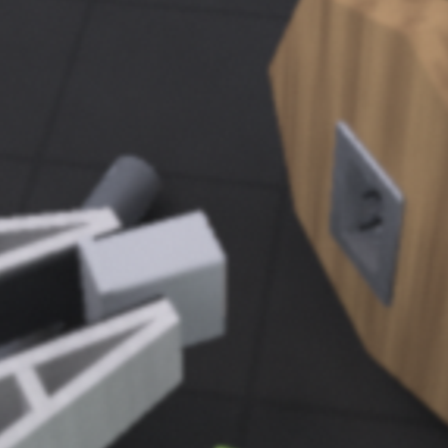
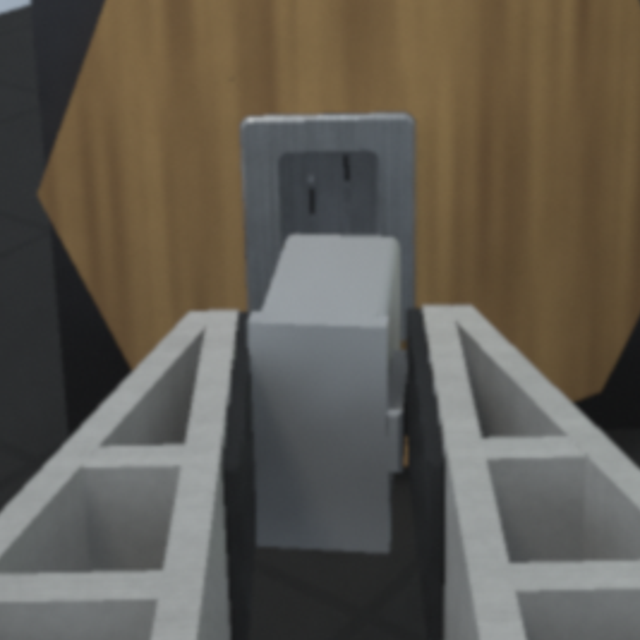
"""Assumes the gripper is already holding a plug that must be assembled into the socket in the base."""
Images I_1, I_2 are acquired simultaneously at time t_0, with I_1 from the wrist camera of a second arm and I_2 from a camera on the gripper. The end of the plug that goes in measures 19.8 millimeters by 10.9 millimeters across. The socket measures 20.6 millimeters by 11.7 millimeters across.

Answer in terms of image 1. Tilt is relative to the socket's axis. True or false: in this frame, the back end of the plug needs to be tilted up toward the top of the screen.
False
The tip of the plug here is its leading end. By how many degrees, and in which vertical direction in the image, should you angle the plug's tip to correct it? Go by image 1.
6° up
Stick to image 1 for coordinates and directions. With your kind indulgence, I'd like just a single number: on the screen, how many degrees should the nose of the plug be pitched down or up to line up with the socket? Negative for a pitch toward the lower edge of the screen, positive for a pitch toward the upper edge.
+6°
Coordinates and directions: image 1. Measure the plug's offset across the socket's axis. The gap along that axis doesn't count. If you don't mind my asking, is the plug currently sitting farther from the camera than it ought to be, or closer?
closer
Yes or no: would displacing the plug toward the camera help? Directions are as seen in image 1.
No
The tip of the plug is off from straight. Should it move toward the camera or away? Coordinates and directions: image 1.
away
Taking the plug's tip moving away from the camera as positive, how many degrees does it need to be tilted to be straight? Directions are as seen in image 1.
3°
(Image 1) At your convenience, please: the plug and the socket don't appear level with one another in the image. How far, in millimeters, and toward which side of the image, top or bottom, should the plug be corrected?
Toward the bottom, 0.8 mm
